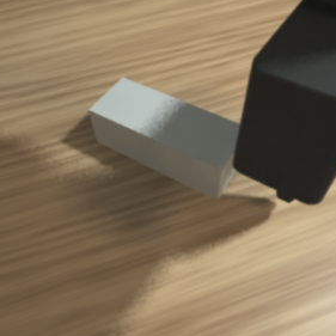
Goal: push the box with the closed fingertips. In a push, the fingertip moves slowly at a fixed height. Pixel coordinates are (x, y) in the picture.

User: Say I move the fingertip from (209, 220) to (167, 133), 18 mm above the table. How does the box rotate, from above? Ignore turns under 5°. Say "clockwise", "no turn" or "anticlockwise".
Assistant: anticlockwise
